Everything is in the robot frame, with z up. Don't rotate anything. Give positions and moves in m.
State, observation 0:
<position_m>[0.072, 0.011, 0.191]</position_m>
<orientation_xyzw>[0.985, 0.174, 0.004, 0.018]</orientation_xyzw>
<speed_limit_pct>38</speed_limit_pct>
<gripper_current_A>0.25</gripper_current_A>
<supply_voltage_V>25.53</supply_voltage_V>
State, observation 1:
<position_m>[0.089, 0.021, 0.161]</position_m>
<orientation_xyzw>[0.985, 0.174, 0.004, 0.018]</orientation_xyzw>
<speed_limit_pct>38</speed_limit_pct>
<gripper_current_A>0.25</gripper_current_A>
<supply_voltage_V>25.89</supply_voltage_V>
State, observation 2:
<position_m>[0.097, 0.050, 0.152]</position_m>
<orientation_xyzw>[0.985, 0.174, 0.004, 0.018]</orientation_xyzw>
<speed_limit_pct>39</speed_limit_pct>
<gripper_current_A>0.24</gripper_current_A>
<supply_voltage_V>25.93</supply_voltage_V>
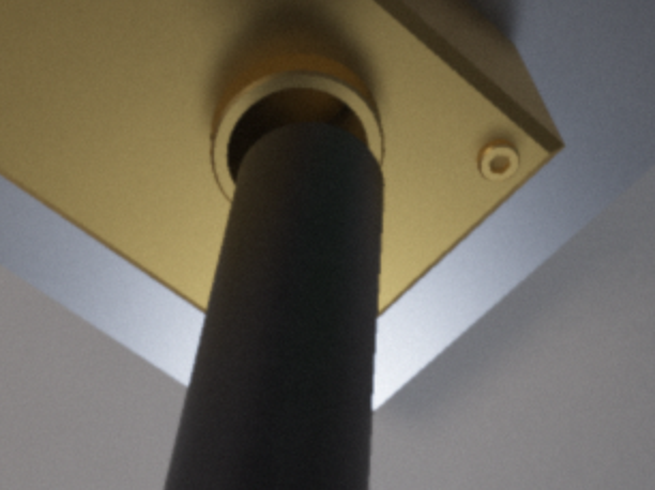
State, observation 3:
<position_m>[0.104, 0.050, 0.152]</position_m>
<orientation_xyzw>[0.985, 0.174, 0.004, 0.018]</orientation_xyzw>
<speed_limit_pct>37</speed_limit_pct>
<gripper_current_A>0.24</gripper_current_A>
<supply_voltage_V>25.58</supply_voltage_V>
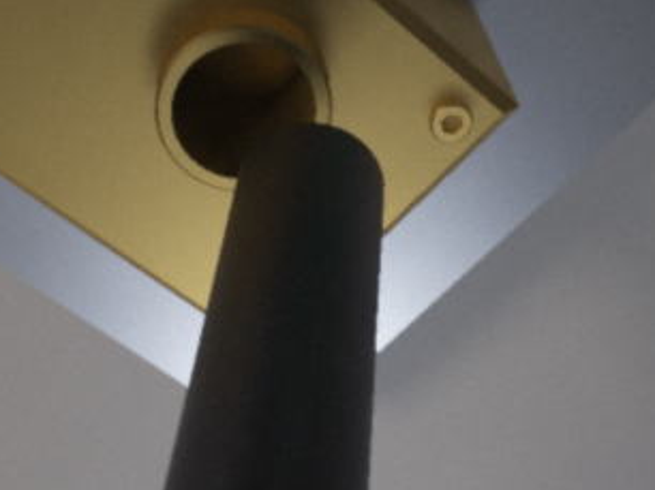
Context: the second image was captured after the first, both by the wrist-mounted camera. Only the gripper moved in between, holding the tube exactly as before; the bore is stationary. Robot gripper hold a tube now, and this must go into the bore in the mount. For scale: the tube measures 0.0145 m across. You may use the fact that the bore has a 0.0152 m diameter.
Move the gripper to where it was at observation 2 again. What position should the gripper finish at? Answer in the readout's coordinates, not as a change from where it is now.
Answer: [0.097, 0.050, 0.152]
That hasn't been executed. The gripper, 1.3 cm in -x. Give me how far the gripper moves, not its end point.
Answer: [-0.013, 0.000, 0.000]
